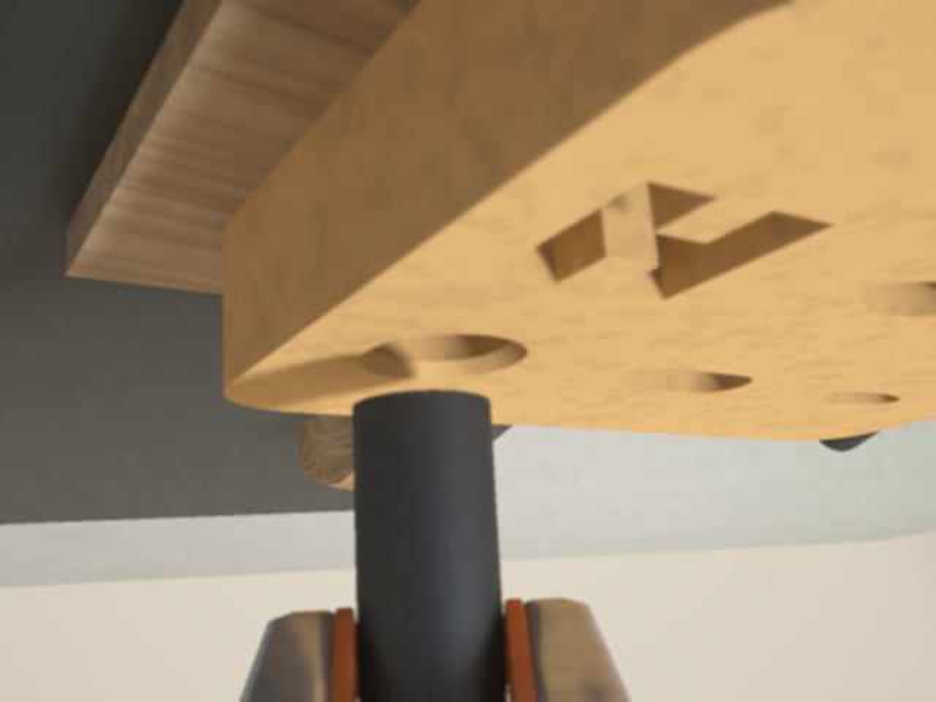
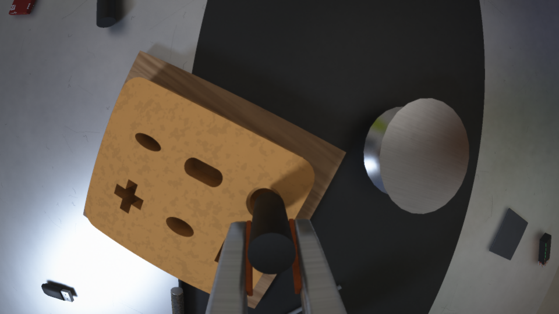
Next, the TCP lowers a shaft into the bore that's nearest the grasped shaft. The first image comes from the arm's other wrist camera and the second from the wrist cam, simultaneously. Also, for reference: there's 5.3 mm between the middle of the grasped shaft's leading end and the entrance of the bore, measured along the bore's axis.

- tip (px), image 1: (421, 405)
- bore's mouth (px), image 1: (443, 358)
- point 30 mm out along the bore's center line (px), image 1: (459, 637)
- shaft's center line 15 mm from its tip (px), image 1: (427, 543)
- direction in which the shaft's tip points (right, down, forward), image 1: [-0.05, -0.96, 0.27]
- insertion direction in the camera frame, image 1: [-0.06, -0.96, 0.27]
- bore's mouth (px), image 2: (264, 203)
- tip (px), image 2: (269, 206)
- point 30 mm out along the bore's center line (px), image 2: (263, 224)
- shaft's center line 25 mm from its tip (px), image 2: (270, 225)
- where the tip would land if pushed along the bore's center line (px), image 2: (269, 203)
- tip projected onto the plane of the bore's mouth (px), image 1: (419, 359)
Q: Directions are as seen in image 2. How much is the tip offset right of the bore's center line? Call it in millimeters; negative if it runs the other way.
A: 3
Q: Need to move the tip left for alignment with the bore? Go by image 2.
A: yes
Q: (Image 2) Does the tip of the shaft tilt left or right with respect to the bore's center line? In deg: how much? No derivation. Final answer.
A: 0.6° left
